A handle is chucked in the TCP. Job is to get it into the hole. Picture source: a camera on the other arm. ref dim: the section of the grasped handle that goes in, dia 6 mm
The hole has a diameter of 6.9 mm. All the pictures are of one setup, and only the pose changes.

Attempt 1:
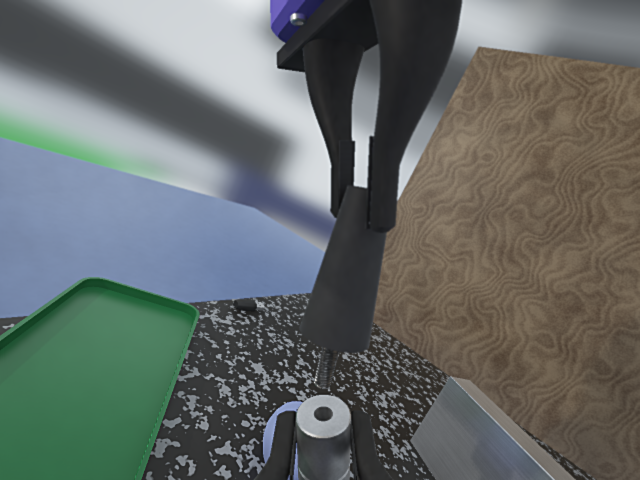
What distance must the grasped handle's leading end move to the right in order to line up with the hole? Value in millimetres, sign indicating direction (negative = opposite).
0.3
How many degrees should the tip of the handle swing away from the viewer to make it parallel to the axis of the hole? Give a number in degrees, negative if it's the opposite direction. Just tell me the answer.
7

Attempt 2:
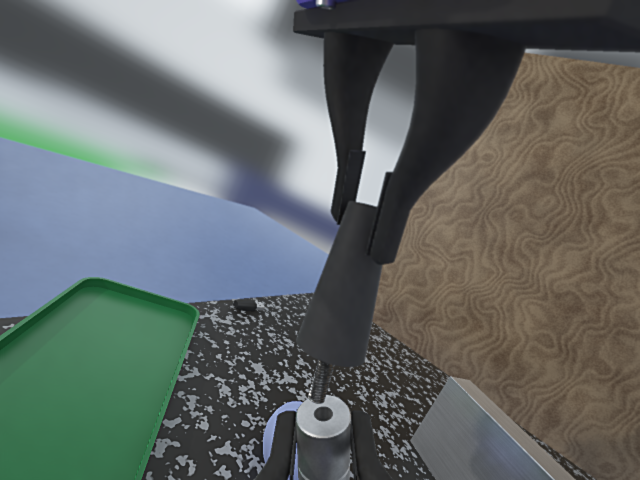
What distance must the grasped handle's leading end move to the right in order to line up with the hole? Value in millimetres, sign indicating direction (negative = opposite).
2.4
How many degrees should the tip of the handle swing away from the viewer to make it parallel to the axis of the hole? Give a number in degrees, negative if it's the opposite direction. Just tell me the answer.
10

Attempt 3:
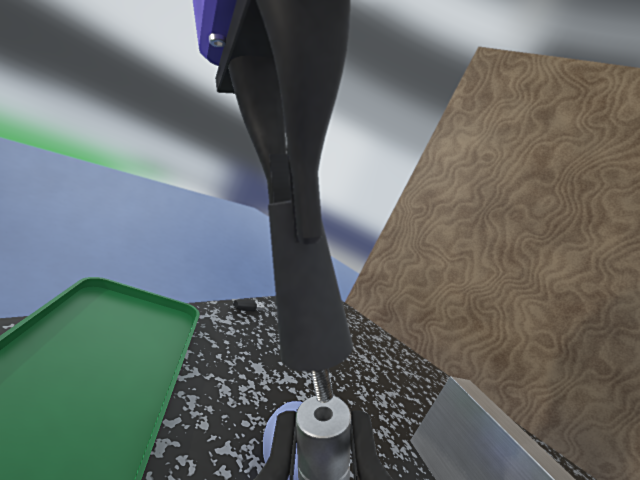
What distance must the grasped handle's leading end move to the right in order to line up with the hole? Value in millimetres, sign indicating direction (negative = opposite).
-0.6
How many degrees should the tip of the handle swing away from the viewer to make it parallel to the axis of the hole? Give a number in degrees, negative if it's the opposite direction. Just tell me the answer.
2

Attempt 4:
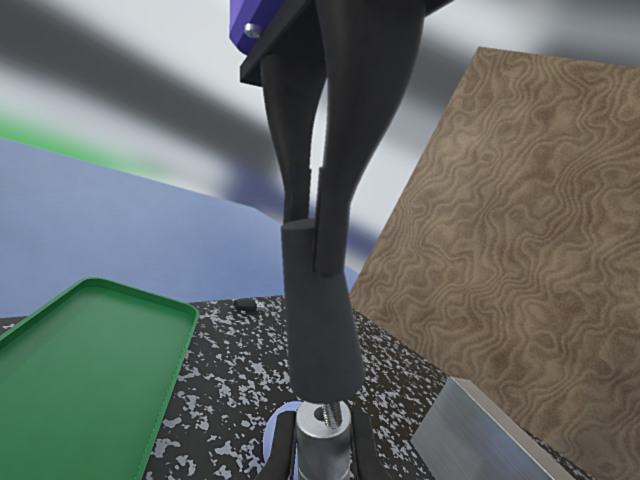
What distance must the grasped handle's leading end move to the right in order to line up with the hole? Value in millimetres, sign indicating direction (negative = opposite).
-3.5
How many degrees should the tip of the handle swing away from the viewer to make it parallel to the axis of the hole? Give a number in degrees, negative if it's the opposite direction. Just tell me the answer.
-2

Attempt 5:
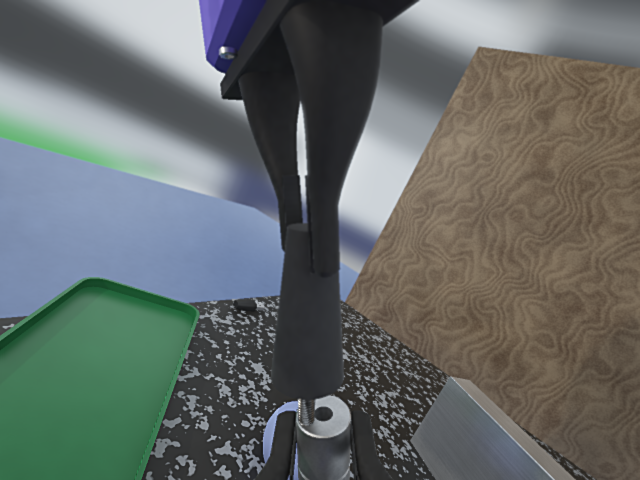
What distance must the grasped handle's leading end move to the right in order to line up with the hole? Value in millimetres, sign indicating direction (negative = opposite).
6.1
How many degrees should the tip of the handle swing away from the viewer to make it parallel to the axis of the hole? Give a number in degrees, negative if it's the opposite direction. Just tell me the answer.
0

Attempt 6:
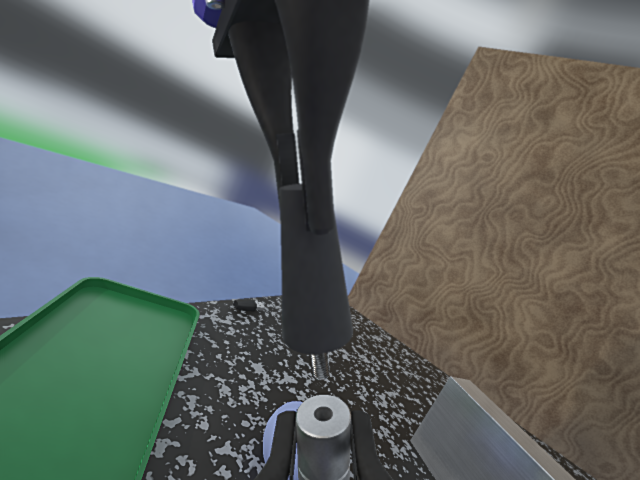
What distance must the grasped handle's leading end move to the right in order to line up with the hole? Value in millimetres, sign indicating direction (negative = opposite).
0.5
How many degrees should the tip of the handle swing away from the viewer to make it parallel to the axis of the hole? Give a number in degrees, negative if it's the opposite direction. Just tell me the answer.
-5

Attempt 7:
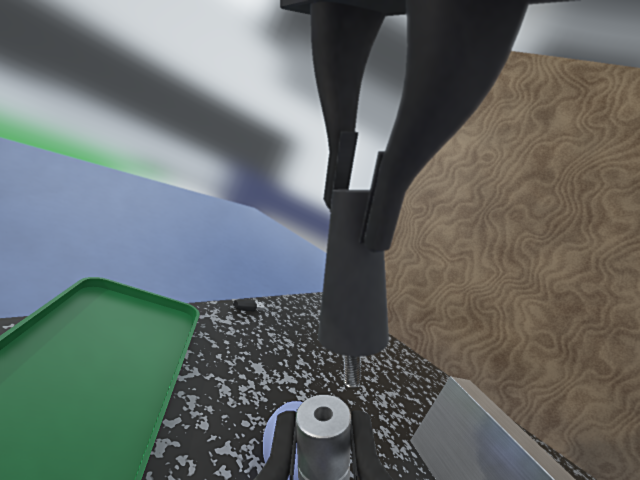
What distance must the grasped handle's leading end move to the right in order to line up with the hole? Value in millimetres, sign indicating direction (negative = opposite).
-10.0
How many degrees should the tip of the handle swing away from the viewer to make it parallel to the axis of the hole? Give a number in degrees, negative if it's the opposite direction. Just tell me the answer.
0

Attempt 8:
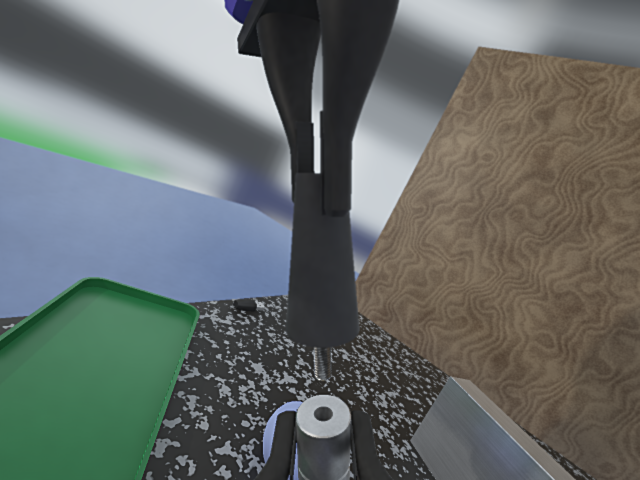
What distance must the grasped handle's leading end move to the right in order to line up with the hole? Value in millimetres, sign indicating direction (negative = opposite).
0.0
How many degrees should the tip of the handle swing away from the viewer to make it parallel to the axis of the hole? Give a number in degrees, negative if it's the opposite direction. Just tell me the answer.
0
